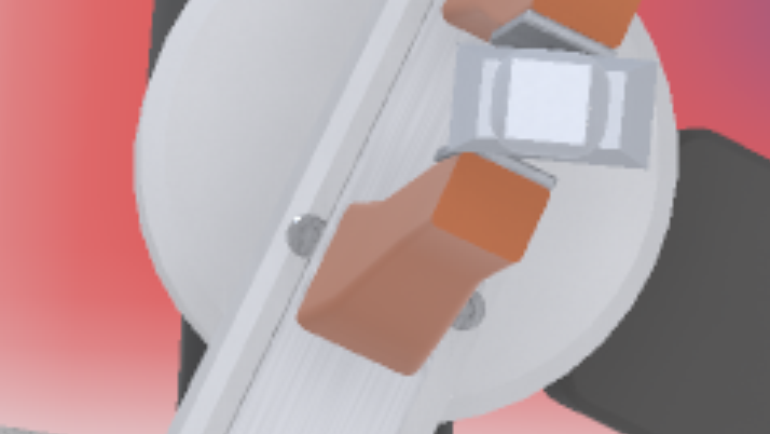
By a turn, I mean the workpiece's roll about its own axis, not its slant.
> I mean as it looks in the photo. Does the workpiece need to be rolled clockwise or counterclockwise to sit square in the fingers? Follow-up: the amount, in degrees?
19.6° clockwise
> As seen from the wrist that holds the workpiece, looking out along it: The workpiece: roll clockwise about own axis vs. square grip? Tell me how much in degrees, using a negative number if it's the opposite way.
19.6
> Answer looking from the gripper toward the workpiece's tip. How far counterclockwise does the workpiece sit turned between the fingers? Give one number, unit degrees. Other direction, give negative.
-19.6
